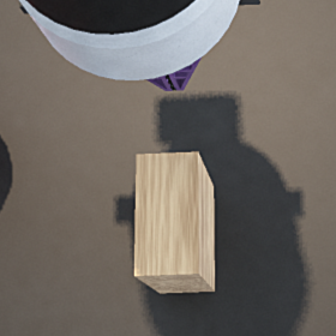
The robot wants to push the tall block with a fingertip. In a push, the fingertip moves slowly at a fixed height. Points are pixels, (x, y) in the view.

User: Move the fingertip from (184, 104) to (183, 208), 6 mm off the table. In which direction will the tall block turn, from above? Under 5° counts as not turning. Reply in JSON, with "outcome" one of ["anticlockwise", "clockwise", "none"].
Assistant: {"outcome": "none"}

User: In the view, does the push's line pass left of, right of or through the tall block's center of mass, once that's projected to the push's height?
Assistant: Through it

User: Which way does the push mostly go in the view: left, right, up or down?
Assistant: down
